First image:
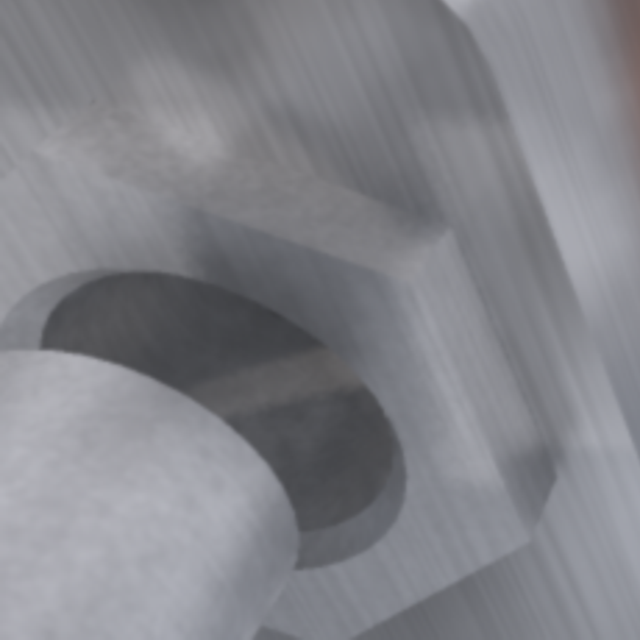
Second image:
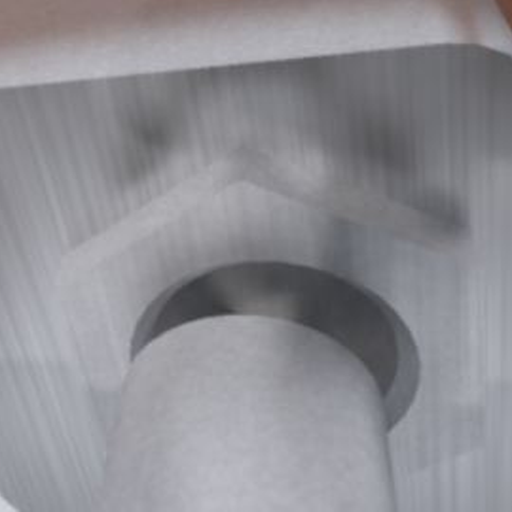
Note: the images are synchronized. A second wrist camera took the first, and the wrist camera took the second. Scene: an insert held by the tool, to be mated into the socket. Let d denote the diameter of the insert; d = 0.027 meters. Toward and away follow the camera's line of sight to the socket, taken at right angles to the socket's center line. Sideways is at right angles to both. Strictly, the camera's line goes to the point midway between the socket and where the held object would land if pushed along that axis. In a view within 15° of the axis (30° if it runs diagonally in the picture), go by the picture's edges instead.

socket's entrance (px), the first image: x=201, y=431
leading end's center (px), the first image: x=111, y=494
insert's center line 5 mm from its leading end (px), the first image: x=61, y=556
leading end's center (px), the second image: x=250, y=412
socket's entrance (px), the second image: x=271, y=370
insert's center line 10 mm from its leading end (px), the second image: x=246, y=502
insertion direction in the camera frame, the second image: [0.11, -0.47, 0.87]
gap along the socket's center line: 7 mm
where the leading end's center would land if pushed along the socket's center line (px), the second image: x=252, y=363
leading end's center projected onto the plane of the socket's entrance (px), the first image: x=170, y=420
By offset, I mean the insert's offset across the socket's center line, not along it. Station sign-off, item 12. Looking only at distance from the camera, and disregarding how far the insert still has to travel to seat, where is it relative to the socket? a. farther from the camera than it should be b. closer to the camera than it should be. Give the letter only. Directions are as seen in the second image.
b
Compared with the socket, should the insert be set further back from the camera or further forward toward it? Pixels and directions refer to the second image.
Further back
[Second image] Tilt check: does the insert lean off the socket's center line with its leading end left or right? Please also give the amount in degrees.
0.3 degrees left
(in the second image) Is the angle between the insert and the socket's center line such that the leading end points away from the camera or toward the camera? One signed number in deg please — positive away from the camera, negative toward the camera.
0.5
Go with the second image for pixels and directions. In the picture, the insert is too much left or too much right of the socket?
Too much left
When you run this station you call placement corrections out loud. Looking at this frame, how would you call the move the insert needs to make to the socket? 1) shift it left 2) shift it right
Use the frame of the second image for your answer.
2
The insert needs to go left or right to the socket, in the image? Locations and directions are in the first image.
Right
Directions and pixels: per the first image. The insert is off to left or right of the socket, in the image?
Left
